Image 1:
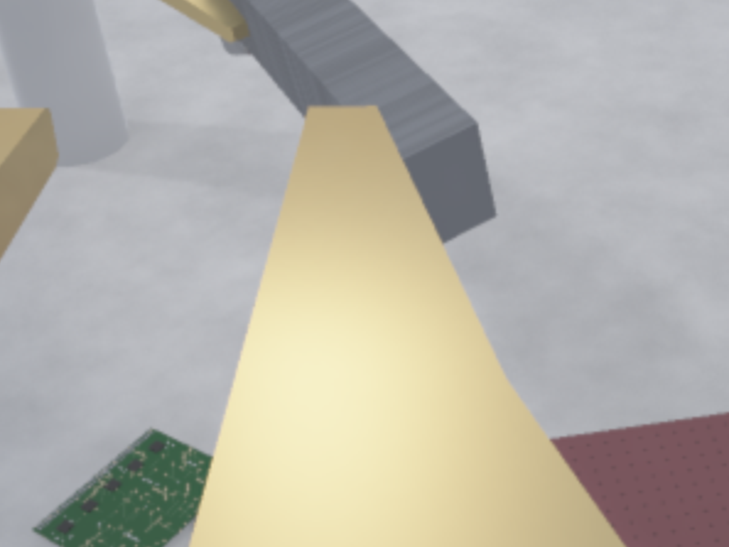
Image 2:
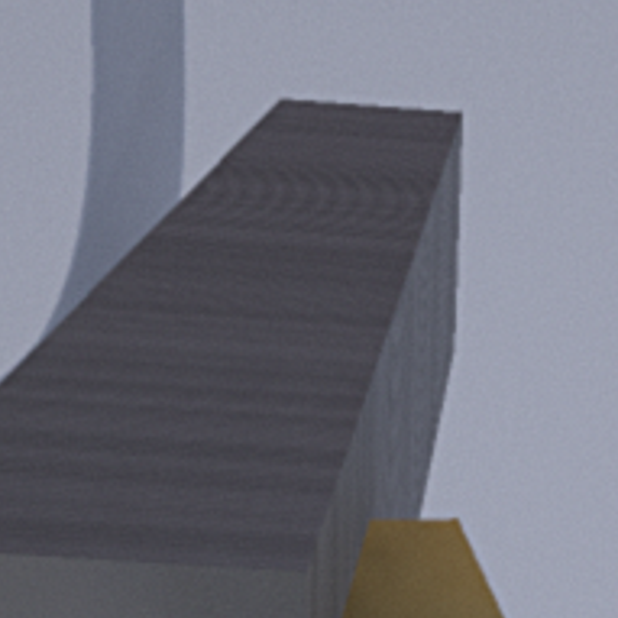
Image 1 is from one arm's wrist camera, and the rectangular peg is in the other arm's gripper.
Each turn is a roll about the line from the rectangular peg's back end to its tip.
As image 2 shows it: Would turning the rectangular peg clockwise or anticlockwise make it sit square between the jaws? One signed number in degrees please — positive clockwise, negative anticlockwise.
-4
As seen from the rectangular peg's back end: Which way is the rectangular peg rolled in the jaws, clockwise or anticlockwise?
Clockwise
